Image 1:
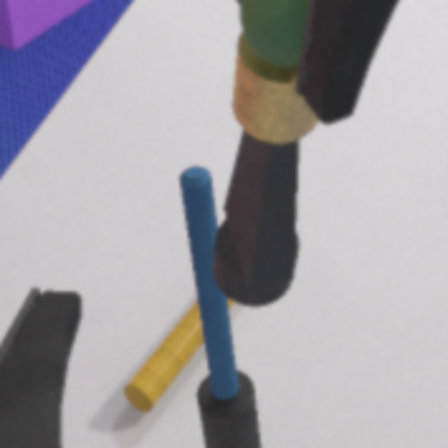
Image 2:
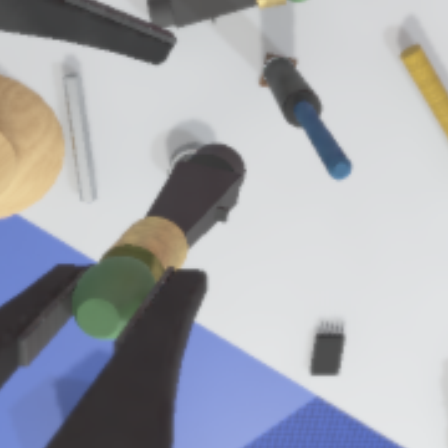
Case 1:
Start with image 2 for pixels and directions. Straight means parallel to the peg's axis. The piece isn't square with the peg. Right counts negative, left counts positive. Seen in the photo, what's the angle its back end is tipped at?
16°
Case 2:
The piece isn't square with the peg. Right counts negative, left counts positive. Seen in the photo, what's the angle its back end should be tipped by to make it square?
-16°
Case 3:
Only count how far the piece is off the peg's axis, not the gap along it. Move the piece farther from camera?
Yes
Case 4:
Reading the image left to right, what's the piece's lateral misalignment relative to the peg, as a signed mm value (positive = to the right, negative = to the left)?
-26 mm
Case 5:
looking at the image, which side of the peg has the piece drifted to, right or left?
left
